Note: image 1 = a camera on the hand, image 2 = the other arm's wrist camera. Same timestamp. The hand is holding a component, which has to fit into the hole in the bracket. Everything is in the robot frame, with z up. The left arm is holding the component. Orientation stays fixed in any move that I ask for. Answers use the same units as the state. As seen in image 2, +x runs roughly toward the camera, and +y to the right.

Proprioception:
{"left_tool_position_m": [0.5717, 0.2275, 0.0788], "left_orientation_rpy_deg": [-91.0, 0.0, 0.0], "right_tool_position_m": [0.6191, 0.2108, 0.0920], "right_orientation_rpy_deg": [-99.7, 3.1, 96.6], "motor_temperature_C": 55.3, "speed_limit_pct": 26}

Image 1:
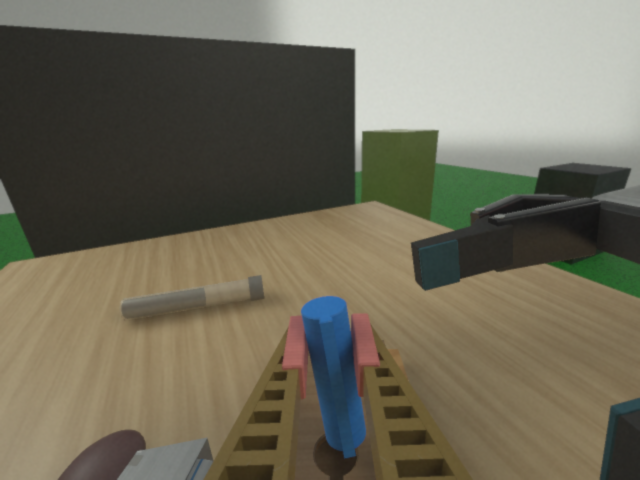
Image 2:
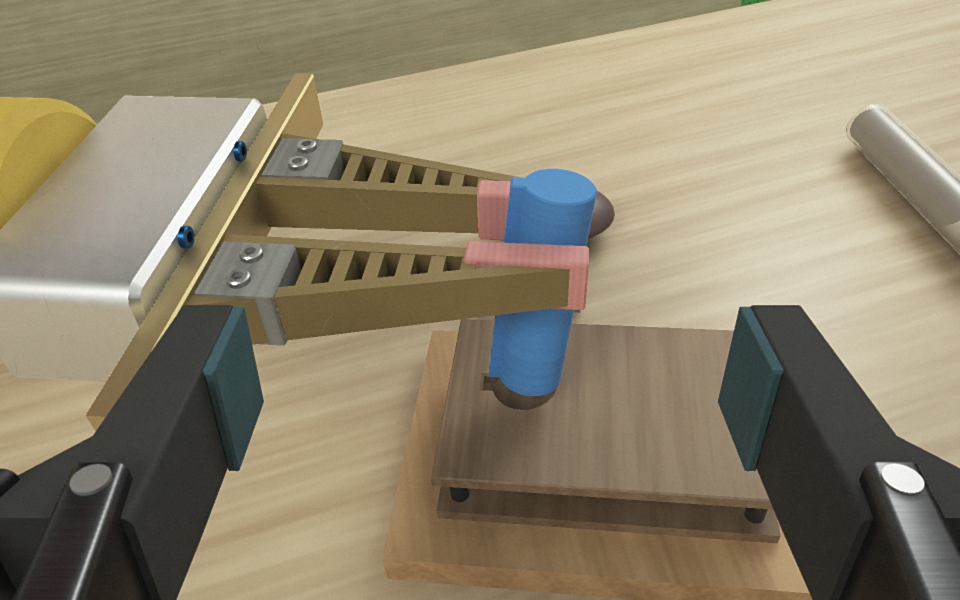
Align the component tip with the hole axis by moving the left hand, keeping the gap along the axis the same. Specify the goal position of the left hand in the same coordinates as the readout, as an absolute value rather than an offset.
[0.5674, 0.2254, 0.0788]
